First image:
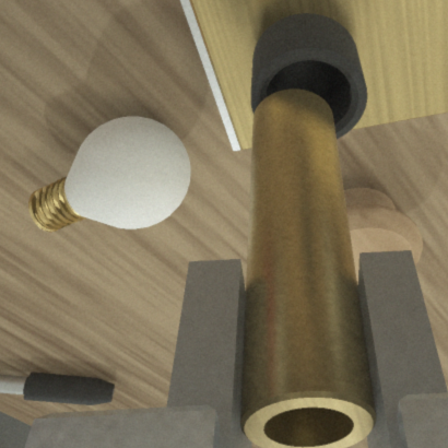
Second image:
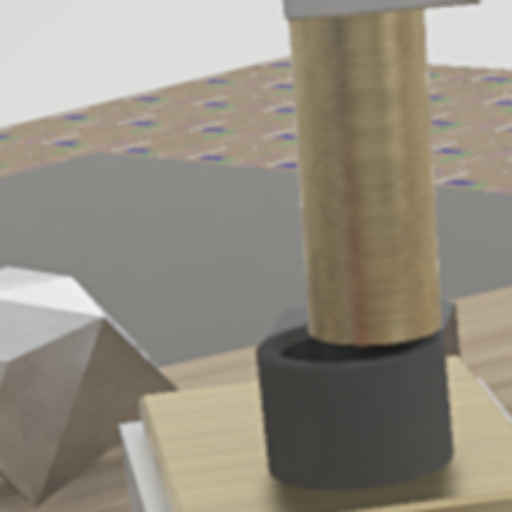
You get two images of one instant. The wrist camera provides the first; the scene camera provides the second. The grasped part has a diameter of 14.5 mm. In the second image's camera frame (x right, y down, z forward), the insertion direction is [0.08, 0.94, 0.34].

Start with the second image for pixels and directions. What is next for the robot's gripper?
Shift the grasped part 2.9 mm left and 3.1 mm farther from the camera. Then push it straight in.
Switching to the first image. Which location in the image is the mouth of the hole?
(309, 101)
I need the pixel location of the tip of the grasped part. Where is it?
(293, 122)
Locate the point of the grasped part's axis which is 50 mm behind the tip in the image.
(307, 400)
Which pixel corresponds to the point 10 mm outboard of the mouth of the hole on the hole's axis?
(312, 135)
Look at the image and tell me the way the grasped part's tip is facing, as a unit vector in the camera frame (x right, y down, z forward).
[-0.03, -0.64, 0.77]
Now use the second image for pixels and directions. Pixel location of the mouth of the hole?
(349, 339)
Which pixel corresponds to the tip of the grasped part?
(375, 327)
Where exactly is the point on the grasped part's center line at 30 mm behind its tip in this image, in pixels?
(358, 51)
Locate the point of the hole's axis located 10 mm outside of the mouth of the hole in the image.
(341, 251)
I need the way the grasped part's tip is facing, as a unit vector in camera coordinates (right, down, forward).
[0.04, 0.94, 0.34]
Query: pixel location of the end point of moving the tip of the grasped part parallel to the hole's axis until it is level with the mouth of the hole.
(376, 344)
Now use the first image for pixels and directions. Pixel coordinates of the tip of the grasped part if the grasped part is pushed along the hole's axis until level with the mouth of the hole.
(292, 116)
